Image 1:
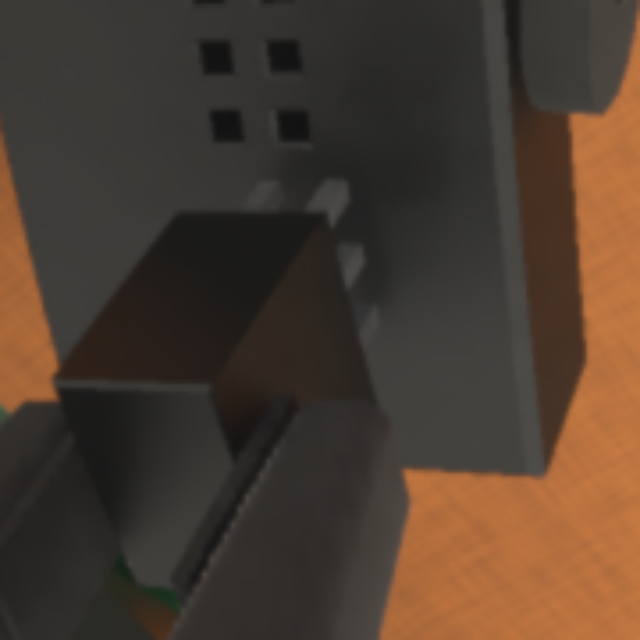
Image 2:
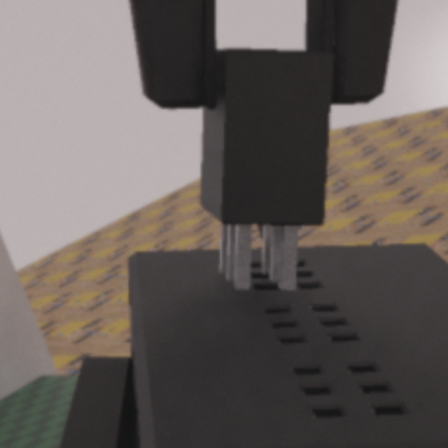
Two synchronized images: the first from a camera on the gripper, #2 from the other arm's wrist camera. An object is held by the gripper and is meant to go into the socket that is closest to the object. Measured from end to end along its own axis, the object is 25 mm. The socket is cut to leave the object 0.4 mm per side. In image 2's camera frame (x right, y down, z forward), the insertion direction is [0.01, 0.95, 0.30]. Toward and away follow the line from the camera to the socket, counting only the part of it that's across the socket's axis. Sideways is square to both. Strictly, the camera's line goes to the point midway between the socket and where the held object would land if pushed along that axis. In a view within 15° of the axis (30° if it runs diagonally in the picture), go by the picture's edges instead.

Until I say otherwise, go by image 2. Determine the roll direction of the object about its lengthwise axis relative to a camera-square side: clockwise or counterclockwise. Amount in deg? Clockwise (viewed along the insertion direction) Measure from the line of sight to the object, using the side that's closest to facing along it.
11° counterclockwise
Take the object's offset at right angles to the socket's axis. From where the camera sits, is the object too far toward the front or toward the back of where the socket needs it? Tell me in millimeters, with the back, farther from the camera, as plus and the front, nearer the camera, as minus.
-5.4 mm
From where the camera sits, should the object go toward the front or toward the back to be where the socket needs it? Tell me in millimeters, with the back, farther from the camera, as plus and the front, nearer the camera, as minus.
+5.4 mm
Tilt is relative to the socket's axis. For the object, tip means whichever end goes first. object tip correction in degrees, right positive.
2
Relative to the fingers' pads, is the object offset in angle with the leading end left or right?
Left
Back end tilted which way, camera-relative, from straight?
Away from the camera.
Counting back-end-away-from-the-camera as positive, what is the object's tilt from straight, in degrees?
5 degrees
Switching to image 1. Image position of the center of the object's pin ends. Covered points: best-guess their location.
(320, 252)
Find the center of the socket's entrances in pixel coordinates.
(287, 305)
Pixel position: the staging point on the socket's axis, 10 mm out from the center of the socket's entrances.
(237, 381)
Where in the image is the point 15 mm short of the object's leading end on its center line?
(236, 384)
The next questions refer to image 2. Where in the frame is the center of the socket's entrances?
(281, 274)
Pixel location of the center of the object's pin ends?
(255, 280)
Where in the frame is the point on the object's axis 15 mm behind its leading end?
(261, 147)
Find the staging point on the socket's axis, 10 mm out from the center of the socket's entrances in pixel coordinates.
(282, 191)
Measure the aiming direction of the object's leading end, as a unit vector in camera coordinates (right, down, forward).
[-0.03, 0.98, 0.21]
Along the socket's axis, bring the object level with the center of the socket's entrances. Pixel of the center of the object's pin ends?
(255, 286)
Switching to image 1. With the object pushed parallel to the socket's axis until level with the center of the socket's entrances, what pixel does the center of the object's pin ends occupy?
(324, 246)
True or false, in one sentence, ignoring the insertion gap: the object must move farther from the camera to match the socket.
True, it must move farther from the camera.
